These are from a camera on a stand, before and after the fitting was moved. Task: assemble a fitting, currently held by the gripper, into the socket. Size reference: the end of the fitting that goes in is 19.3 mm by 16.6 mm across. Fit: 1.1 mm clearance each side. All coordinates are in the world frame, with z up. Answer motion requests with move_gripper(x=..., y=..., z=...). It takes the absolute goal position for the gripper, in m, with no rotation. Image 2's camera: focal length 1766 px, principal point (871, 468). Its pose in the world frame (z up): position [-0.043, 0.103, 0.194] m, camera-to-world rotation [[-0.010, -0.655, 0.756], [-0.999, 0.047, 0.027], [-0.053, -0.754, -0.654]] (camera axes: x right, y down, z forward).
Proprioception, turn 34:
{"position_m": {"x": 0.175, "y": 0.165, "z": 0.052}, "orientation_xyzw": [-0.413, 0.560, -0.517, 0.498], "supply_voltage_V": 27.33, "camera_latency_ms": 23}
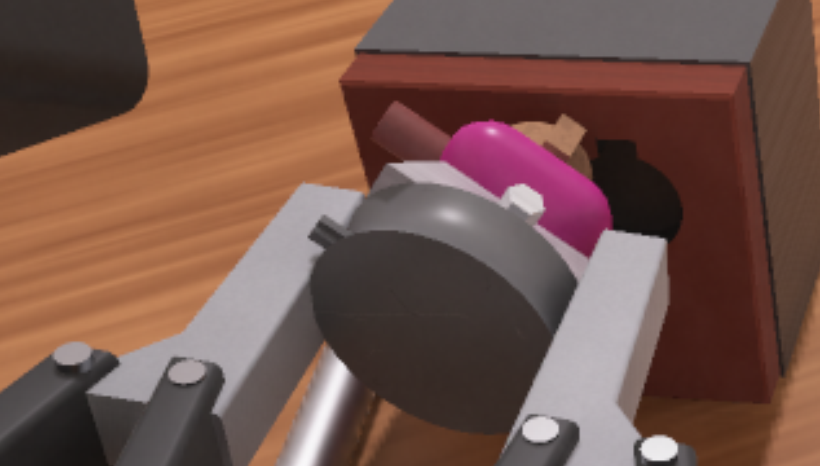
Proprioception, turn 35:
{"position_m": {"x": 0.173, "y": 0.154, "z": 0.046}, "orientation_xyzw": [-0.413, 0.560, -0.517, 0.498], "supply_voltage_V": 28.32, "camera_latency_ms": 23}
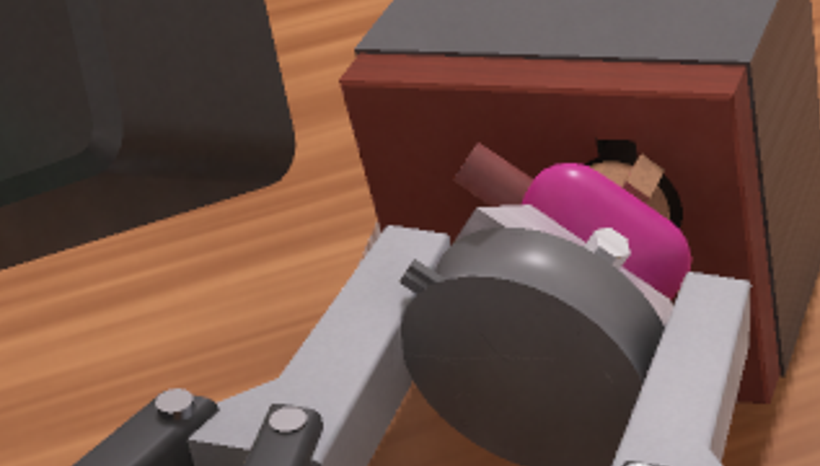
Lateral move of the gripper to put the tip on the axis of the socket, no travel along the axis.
move_gripper(x=0.173, y=0.154, z=0.044)
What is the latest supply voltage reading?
28.32 V
